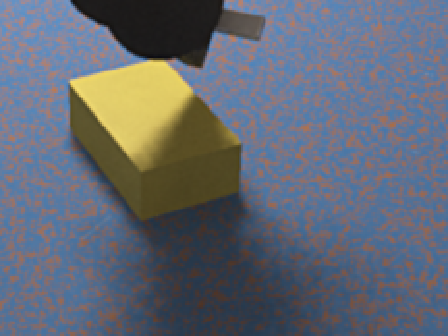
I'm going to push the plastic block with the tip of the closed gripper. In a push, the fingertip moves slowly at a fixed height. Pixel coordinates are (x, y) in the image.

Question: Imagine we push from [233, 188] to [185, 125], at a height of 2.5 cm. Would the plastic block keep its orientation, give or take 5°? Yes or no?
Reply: No
